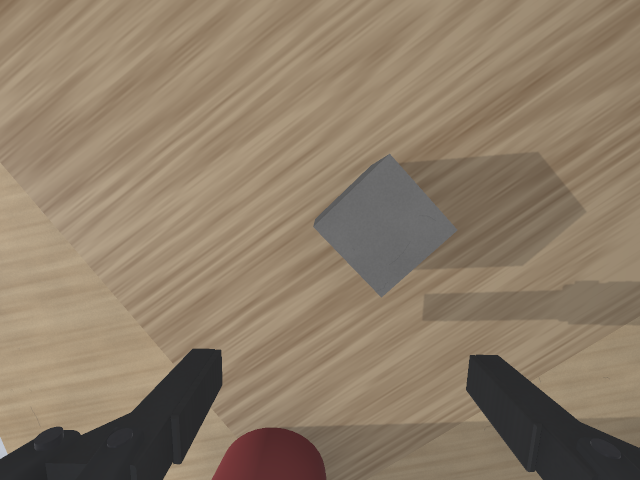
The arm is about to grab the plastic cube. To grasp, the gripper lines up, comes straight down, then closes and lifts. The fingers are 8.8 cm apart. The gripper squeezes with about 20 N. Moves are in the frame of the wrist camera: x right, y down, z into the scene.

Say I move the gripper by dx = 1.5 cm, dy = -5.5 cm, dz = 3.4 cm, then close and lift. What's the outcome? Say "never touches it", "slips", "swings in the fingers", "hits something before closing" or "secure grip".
secure grip

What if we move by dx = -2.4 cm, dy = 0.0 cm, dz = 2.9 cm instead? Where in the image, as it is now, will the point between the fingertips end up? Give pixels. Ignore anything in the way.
(288, 340)

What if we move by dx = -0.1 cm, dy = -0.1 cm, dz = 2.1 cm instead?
(339, 345)

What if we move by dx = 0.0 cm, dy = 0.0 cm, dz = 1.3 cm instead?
(342, 355)
